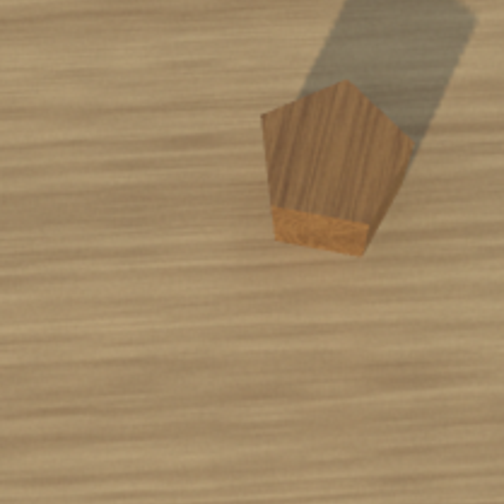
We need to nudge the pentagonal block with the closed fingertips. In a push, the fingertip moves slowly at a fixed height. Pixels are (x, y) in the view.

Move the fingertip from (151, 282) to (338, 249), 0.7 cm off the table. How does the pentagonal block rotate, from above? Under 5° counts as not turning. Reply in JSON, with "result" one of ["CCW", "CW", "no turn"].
{"result": "CCW"}
